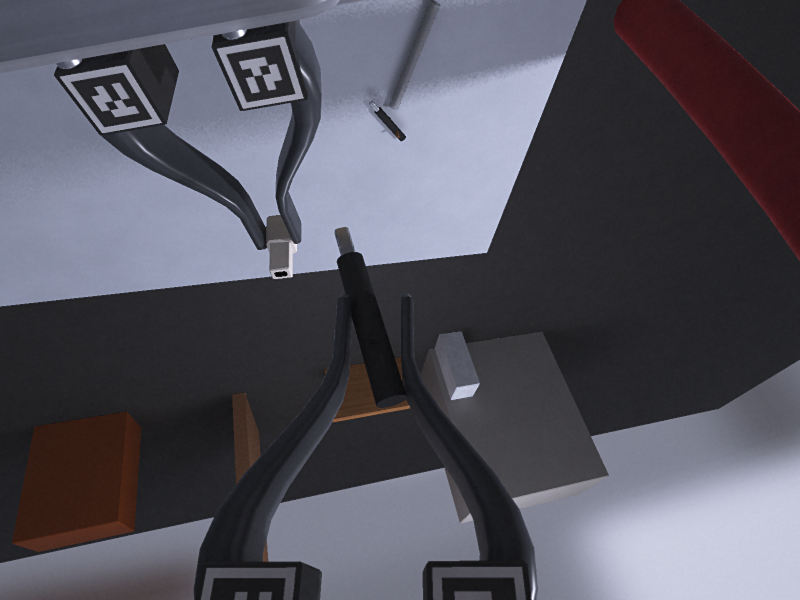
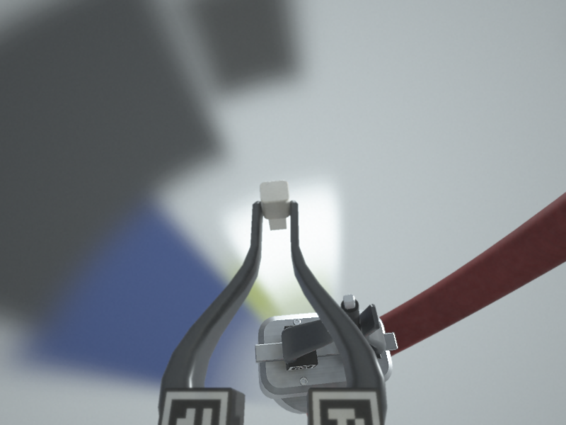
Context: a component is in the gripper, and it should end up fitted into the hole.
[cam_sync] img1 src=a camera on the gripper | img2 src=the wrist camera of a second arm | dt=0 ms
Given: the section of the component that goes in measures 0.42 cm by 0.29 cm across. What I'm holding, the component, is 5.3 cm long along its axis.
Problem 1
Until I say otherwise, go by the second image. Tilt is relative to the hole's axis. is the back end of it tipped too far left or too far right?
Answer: right
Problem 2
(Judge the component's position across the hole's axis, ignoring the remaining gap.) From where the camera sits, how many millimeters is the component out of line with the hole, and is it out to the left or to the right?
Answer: 29.8 mm, to the right
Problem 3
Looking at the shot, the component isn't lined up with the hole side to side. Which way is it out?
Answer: Right
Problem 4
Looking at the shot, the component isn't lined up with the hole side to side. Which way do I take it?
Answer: Left
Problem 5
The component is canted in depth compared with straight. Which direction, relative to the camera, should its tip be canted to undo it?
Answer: Away from the camera
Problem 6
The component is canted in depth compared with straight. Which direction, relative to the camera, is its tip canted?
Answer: Toward the camera
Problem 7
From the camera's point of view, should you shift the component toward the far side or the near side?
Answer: The far side
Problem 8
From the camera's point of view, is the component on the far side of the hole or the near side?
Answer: The near side
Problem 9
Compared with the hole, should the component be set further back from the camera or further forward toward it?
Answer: Further back
